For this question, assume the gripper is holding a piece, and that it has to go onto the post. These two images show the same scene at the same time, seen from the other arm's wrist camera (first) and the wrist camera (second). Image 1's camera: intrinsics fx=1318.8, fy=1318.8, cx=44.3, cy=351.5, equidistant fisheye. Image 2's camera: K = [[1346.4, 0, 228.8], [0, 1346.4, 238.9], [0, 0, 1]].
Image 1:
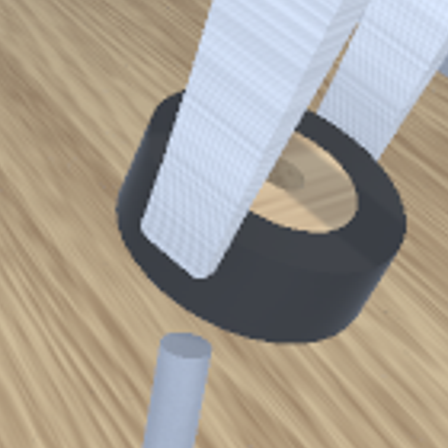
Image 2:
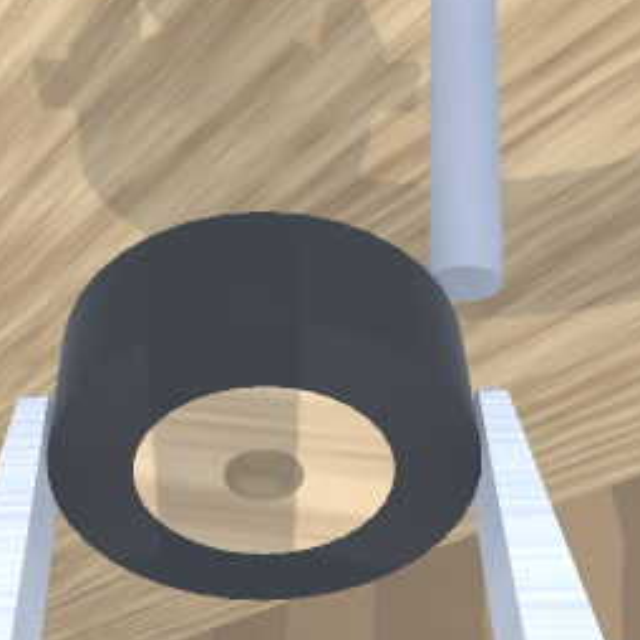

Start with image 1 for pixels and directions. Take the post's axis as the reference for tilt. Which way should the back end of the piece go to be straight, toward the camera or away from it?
Away from the camera, by 13°.

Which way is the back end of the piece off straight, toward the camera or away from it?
Toward the camera, by 13°.

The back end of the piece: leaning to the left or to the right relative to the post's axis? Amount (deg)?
right, 14 degrees

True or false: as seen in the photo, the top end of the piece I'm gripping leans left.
False

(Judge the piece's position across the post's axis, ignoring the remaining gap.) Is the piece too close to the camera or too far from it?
Too far
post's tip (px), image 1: (186, 345)
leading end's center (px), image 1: (241, 247)
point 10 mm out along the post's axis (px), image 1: (195, 289)
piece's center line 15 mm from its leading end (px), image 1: (276, 181)
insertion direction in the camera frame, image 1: [-0.10, 0.86, 0.50]
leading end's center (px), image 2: (261, 359)
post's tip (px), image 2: (465, 283)
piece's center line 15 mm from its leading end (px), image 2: (263, 461)
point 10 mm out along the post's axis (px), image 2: (466, 363)
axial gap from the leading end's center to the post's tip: 8.3 mm
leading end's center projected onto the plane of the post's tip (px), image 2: (266, 296)
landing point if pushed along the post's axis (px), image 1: (233, 290)

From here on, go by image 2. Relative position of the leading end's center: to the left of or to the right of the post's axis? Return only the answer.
left

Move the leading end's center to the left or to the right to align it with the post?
right

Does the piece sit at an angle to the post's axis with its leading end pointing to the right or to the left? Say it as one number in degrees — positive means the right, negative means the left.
-5

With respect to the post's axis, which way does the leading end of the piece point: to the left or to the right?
left
